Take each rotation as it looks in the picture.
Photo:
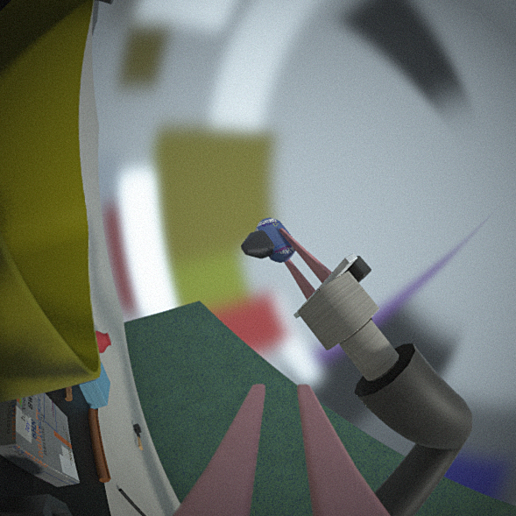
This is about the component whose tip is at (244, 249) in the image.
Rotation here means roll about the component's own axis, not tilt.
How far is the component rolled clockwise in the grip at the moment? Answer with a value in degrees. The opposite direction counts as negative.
3
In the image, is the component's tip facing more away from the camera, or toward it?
toward
